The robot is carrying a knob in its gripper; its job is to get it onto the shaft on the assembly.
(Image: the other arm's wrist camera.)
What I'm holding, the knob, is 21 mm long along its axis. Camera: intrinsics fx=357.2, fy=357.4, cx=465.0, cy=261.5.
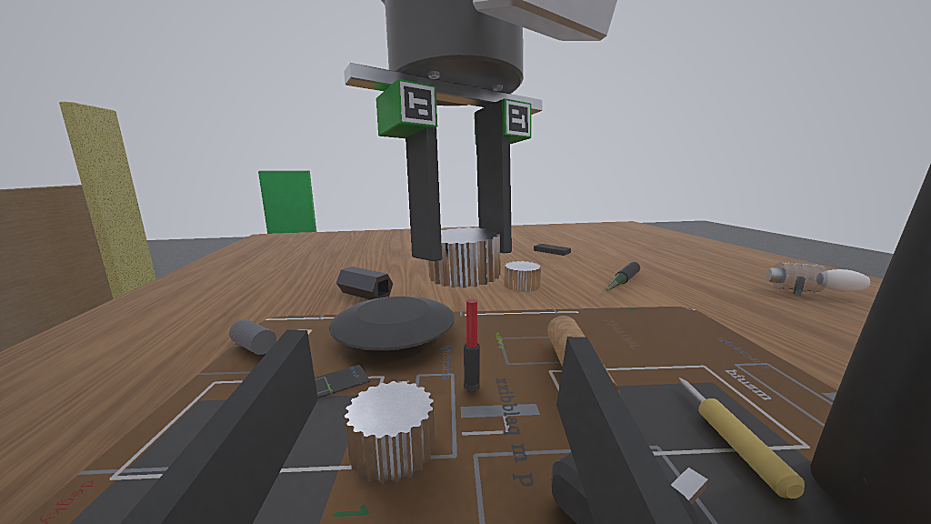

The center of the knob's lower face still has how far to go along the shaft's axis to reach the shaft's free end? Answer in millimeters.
13.2 mm

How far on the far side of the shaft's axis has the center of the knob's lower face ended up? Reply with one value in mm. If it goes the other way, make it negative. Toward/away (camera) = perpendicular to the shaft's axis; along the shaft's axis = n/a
1.8

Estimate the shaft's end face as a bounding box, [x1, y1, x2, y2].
[466, 298, 477, 302]

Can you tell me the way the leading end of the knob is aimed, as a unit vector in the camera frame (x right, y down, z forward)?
[0.05, 0.96, 0.29]

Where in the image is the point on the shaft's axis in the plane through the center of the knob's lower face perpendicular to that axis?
(471, 276)

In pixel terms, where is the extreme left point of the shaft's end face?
(466, 300)

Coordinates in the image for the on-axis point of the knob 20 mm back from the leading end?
(463, 236)

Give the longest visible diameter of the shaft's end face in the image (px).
11 px

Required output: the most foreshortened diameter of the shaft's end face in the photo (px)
4 px

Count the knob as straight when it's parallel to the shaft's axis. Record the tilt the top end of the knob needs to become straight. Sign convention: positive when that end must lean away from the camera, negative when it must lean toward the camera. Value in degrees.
2°

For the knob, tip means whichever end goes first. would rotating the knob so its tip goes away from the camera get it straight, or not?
no

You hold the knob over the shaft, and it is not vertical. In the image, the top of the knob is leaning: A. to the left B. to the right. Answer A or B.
A

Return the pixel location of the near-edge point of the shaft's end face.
(471, 302)

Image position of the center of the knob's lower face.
(464, 275)

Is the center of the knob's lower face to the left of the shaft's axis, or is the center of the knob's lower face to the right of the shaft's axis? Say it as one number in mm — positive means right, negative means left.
-3.5

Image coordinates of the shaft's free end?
(471, 300)

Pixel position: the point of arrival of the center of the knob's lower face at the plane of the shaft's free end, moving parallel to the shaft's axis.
(465, 299)
